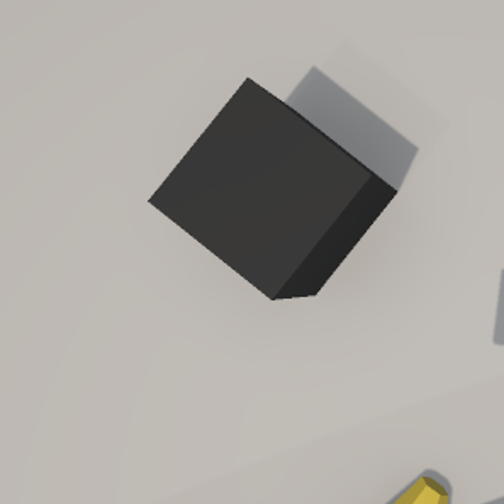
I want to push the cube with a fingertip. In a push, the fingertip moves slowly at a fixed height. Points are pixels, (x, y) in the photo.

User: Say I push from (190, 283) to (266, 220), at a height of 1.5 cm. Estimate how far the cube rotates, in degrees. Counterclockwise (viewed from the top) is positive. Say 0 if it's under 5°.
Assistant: 0
